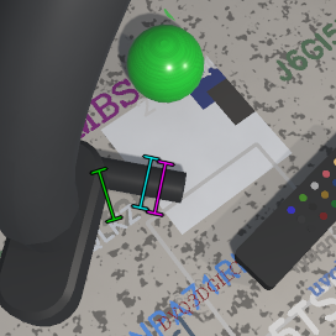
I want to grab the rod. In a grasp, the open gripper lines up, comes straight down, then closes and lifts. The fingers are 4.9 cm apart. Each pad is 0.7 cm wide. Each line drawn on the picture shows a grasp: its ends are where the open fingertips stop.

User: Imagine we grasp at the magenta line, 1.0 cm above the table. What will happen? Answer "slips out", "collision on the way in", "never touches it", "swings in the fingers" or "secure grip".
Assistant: secure grip
